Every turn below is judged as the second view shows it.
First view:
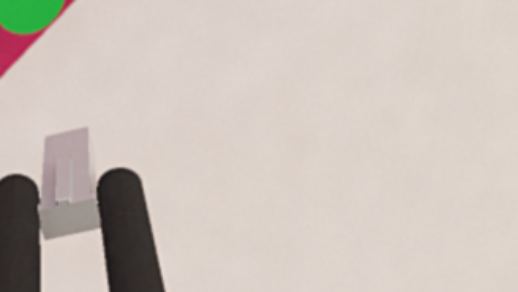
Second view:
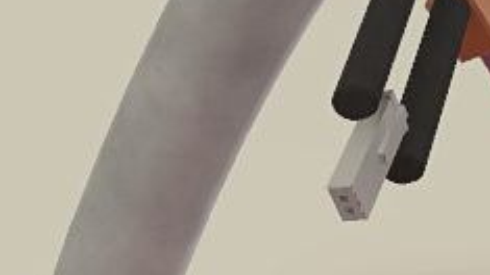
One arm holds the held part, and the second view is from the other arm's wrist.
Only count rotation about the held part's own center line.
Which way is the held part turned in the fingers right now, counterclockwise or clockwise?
clockwise
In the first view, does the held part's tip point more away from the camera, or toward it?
away
